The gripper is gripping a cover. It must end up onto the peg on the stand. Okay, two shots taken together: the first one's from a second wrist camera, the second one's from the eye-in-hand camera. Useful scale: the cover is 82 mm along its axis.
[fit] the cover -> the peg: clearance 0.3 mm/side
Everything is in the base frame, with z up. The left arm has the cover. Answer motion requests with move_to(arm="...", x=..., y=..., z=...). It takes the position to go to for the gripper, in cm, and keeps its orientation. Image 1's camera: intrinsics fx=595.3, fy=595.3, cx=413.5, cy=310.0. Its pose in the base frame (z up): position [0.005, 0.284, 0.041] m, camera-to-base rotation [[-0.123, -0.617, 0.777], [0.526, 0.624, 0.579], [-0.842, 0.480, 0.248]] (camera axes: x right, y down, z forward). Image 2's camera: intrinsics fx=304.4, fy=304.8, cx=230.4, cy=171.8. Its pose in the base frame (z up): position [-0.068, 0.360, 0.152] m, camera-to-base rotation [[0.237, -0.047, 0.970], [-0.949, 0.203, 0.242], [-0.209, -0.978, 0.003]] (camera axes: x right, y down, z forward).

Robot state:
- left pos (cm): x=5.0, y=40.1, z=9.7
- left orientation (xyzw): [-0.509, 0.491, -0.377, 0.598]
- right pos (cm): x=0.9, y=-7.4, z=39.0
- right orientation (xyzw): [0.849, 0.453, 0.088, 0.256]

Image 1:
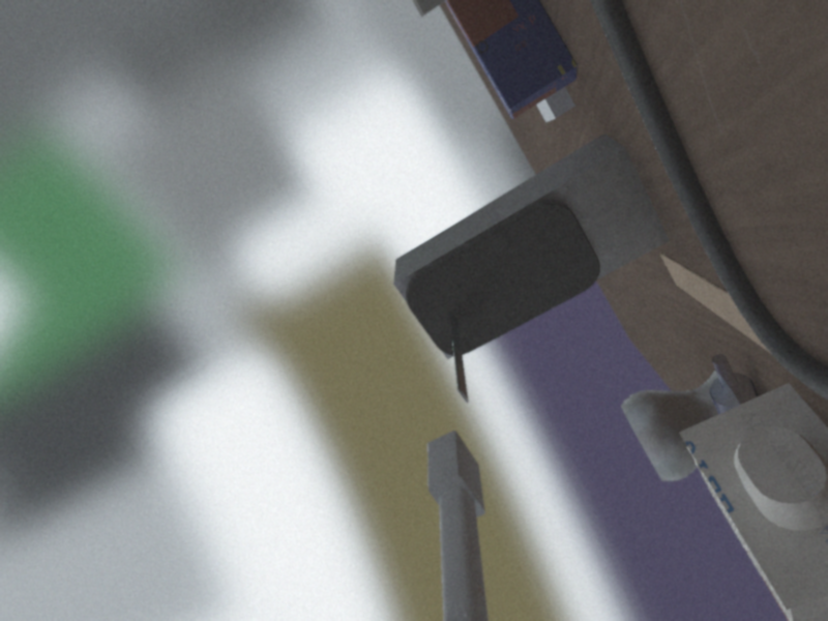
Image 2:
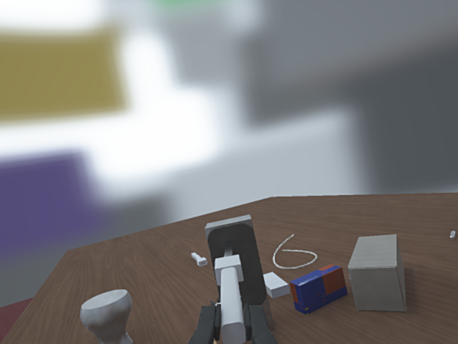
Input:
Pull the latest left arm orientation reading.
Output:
[-0.509, 0.491, -0.377, 0.598]
